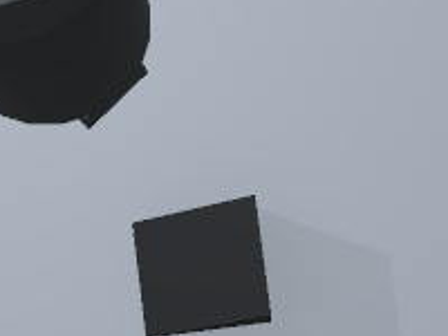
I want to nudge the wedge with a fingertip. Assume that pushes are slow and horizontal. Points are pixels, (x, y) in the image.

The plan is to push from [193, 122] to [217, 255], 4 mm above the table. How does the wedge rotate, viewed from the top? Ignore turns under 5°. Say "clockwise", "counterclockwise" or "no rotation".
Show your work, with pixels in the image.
In the image, it goes mostly down.
The center of mass is at [217, 267].
The push's line passes through the center of mass.
Pushing down, through the center of mass, slides it with almost no turn.
Answer: no rotation
